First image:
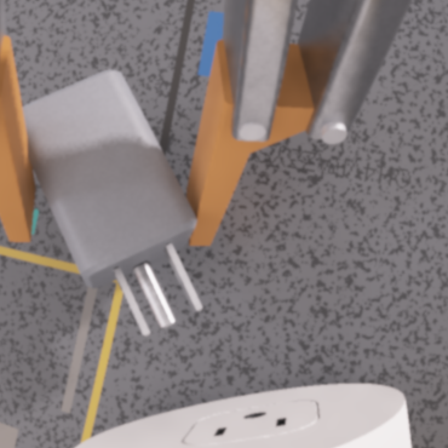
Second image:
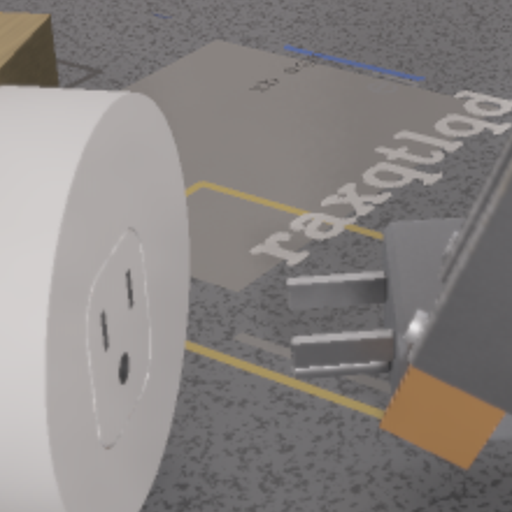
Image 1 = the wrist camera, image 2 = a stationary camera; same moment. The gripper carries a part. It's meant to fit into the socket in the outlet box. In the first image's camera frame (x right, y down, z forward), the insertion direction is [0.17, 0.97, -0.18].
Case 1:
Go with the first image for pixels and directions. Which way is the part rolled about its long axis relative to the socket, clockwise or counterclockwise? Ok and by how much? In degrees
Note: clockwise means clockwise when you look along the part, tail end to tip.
Counterclockwise, 18°

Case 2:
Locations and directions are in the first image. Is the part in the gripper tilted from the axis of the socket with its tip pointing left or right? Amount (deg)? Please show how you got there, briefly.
Tip at [171, 324]
50 mm back along its center line: [82, 138]
If it were straight, that would be at [131, 119]
The difference has a component of 52.6 px left
At about 4.07 px/mm, that's 52.6 / 4.07 = 12.9 mm
Its tail end leans asin(12.9 / 50) = 15° that way, so its tip points right
=> Right, 15°

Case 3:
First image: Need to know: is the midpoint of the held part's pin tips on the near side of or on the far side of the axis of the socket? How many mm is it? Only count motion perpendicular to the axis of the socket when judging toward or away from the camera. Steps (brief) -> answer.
The first image: tip at [171, 324], socket at [252, 421]
The second image: tip at [290, 343], socket at [120, 337]
Let g be the gap along the axis, d the offset away from the first image's camera, and s the offset to the right in the first image
s ≈ -14.1 mm
In the first image it looks 25.1 mm out along the axis: 0.98 g + 0.21 d + 0.01 s = 25.1
In the second image it looks -1.2 mm across the axis (down is positive): 0.73 d + 0.68 s = -1.2
Solving: g = 23.3 mm, d = 11.5 mm
=> Far side, 11.5 mm

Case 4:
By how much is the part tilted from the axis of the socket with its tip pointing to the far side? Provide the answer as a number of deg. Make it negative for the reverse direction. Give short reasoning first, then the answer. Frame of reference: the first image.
If it were straight, the part would be seen about 88° from end-on
It's seen about 91° from end-on
Its tail end leans 91 - 88 = 3° to the far side, so its tip points to the near side
=> -3
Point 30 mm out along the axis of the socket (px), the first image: [228, 283]
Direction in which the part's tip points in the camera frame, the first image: [0.41, 0.88, -0.24]
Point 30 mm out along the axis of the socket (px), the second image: [307, 351]
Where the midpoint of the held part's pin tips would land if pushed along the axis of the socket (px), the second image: [154, 333]
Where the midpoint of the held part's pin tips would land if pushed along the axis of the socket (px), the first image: [188, 422]

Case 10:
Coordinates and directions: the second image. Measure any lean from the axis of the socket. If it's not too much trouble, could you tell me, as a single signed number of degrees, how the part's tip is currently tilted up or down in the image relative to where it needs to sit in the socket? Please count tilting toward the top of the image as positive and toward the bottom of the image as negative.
-9°

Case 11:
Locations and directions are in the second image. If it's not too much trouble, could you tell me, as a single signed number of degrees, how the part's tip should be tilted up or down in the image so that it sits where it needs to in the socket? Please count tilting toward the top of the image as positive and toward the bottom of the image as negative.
+9°

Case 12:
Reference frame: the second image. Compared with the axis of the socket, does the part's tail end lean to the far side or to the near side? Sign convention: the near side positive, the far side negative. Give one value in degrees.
-12

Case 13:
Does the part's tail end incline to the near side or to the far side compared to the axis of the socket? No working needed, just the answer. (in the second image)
Far side
